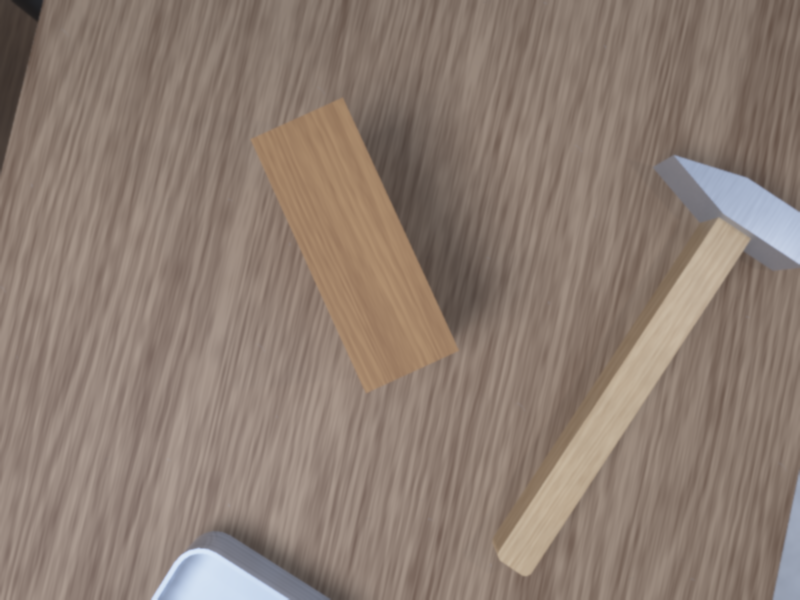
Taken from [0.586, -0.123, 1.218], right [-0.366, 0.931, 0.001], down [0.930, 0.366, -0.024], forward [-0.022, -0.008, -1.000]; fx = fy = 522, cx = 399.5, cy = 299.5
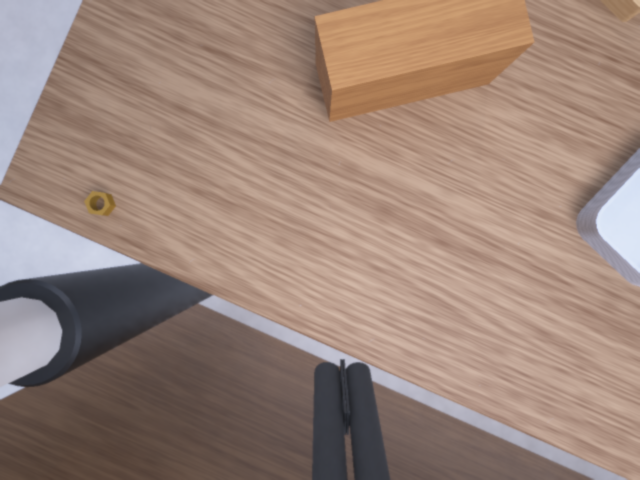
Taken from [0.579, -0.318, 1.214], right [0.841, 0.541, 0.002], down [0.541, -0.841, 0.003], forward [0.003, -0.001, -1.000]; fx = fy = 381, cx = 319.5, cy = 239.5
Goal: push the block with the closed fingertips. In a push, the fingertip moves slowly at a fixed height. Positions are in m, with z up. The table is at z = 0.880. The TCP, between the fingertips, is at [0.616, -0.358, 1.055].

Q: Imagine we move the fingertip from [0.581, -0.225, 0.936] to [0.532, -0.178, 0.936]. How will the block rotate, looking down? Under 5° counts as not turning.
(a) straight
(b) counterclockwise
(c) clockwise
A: c
